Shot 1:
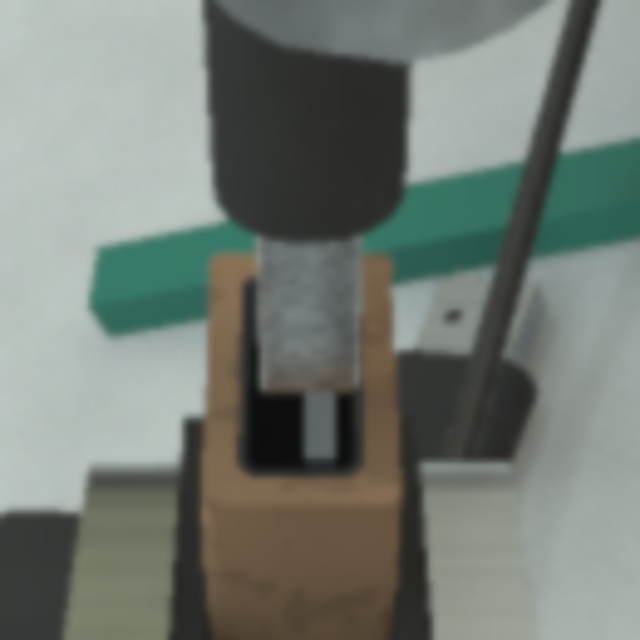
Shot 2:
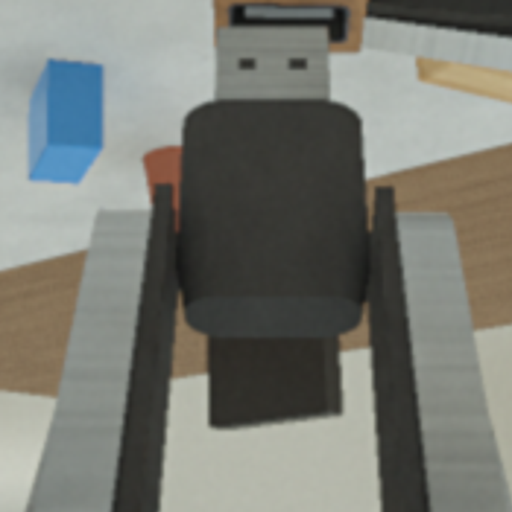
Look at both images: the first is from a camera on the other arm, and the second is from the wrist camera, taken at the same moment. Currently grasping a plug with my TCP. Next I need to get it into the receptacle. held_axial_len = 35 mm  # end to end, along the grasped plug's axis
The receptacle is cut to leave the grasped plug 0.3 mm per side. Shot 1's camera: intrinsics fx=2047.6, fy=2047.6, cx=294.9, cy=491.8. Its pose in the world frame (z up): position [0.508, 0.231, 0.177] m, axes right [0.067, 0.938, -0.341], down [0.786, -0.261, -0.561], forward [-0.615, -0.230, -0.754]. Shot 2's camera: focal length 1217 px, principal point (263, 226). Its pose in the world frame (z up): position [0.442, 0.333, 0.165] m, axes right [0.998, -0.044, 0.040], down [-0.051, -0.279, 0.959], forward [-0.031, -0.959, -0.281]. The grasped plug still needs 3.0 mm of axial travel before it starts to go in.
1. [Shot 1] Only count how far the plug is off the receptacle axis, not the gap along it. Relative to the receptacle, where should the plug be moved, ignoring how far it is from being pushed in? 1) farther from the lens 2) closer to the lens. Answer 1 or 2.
2
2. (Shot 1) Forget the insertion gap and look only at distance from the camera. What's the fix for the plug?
Move it toward the camera.
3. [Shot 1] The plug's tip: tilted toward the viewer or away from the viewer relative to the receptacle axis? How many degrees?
Away, 0.8°
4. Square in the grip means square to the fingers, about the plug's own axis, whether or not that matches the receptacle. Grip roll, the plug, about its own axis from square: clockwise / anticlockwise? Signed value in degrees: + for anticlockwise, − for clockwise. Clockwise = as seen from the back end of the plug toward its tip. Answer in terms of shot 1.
0.0
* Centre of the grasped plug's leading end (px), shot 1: (308, 301)
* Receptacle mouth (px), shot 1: (300, 371)
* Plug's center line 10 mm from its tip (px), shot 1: (307, 140)
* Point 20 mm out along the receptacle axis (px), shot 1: (301, 32)
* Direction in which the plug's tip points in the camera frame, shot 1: [0.01, 0.63, 0.77]
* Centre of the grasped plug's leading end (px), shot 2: (272, 40)
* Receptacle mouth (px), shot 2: (288, 23)
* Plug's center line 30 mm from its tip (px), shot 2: (273, 268)
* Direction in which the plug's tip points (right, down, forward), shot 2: [0.00, -0.81, 0.59]
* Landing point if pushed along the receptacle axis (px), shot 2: (272, 21)
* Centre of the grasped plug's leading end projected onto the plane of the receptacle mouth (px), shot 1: (307, 344)
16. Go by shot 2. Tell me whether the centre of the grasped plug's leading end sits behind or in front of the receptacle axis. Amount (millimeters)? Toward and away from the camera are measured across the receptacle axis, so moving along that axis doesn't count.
In front, 0.4 mm
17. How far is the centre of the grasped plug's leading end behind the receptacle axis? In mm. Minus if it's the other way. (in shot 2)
-0.4
